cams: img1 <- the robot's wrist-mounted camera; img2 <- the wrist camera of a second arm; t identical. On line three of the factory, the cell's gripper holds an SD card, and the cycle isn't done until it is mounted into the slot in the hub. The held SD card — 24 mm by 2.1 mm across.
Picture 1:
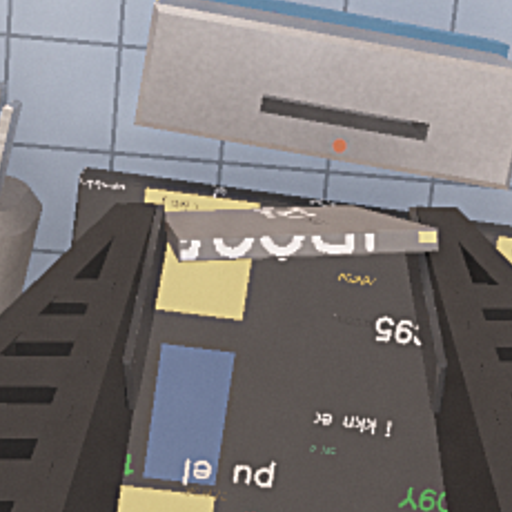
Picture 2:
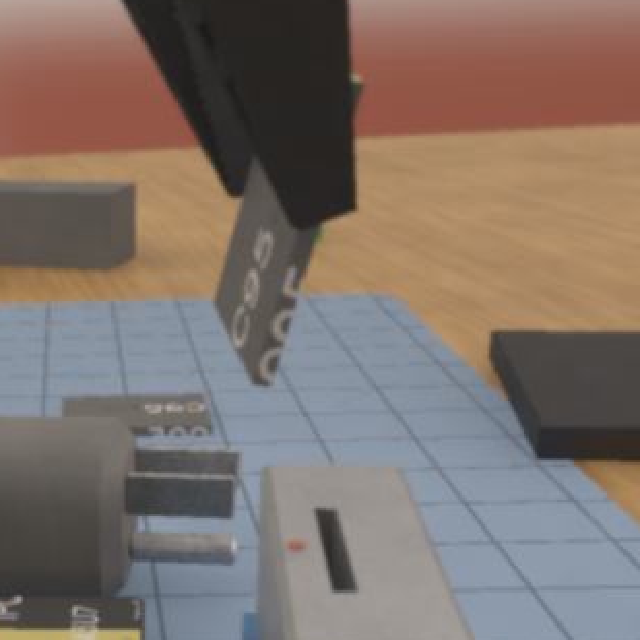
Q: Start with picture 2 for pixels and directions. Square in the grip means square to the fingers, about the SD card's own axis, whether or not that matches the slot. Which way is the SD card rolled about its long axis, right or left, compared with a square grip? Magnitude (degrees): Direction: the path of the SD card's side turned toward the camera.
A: right, 2°

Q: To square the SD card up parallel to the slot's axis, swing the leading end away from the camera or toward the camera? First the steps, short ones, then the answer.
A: If it were straight, the SD card would be seen about 76° from end-on
It's seen about 71° from end-on
Its tail end leans 76 - 71 = 5° toward the camera, so its leading end points away from the camera
Answer: toward

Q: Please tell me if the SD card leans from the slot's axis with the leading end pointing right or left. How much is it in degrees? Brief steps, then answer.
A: Leading end at (239, 343)
10 mm back along its center line: (264, 259)
If it were straight, that would be at (241, 255)
The difference has a component of 22.7 px right
At about 9.22 px/mm, that's 22.7 / 9.22 = 2.5 mm
Its tail end leans asin(2.5 / 10) = 14° that way, so its leading end points left
Answer: left, 14°

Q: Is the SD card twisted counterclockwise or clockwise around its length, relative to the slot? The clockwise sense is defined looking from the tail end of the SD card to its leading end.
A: counterclockwise

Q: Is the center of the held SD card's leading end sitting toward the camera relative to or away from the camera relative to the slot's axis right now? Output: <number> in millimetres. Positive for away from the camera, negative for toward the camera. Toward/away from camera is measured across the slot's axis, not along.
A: +10.2

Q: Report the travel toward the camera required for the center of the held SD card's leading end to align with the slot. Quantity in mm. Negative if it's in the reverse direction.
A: +10.2
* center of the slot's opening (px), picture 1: (345, 117)
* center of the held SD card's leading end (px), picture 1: (257, 216)
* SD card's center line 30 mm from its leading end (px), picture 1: (307, 242)
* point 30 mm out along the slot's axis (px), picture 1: (370, 169)
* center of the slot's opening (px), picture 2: (334, 547)
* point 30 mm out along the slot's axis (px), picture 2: (349, 276)
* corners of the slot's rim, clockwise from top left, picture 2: (313, 508), (336, 508), (358, 592), (332, 592)
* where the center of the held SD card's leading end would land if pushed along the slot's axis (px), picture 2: (234, 511)
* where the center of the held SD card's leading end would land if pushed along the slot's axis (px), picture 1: (256, 174)

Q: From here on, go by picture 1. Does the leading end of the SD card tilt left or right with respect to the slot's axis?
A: left

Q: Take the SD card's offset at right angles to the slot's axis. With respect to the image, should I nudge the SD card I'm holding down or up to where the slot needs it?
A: up

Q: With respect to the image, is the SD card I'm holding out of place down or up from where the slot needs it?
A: down
